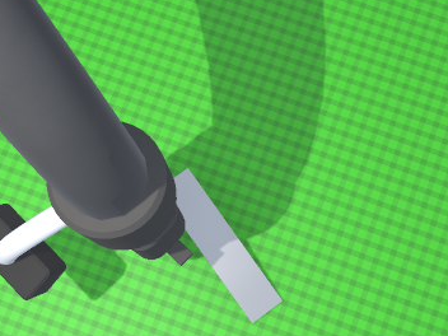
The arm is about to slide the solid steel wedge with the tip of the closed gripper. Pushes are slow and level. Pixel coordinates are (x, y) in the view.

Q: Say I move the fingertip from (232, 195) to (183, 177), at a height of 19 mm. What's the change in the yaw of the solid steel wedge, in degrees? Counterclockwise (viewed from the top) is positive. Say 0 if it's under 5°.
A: 13
